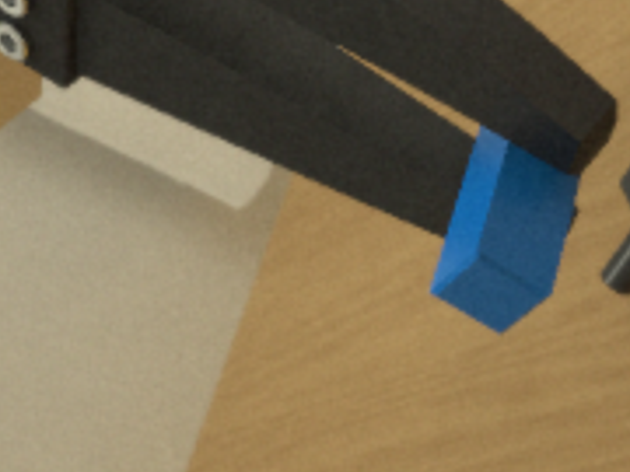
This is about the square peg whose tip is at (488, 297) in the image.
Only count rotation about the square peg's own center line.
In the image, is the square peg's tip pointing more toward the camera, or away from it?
Toward
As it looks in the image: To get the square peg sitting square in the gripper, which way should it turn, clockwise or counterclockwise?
Counterclockwise
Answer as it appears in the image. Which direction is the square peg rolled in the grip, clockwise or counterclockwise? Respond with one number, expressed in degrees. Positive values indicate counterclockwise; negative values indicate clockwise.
-20.1
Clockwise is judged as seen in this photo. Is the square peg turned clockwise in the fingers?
Yes
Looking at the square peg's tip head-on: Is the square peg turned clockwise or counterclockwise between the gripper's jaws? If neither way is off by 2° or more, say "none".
Clockwise
